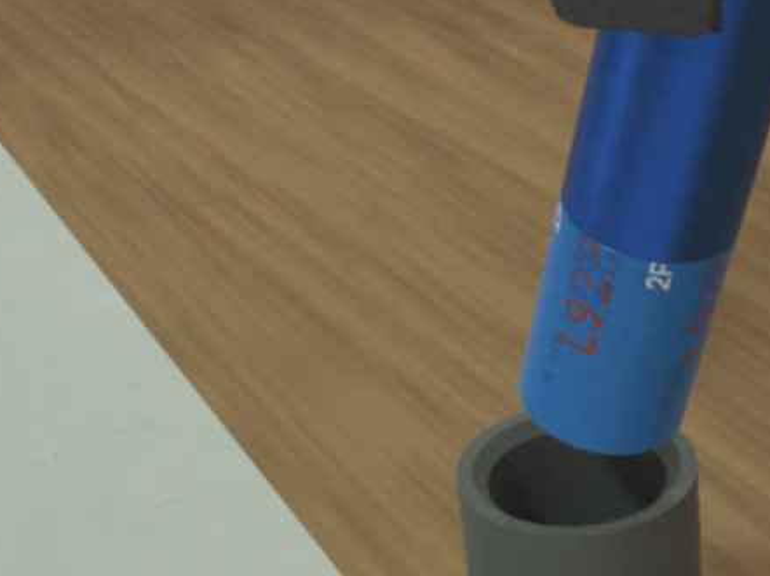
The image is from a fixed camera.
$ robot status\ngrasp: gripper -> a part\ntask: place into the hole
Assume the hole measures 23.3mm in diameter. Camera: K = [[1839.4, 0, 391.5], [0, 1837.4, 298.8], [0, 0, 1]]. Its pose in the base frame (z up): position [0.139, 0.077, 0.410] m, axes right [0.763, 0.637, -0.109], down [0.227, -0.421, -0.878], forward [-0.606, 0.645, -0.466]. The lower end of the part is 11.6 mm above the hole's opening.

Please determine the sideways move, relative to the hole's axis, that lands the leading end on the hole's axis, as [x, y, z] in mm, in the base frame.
[-4.8, 0.3, 0.0]
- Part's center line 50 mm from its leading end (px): (690, 53)
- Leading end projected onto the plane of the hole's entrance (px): (605, 477)
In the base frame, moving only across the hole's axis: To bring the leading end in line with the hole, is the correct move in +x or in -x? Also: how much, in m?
-x, 0.0048 m
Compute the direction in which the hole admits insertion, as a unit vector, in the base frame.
[0.00, 0.00, -1.00]
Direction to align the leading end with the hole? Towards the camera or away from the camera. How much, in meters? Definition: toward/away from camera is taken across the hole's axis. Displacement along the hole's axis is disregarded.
Away, 0.0031 m
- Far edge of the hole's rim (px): (573, 418)
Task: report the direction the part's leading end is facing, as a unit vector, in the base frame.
[-0.28, -0.03, -0.96]
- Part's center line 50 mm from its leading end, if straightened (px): (575, 21)
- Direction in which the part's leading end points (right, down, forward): [-0.13, 0.79, 0.60]
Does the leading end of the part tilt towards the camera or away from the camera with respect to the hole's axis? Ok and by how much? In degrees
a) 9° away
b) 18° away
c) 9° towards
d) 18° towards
a
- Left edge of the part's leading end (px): (517, 390)
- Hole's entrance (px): (575, 465)
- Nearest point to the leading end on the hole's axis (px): (570, 389)
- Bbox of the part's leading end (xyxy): [518, 347, 682, 457]
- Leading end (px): (600, 400)
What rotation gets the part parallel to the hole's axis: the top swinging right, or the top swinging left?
Left
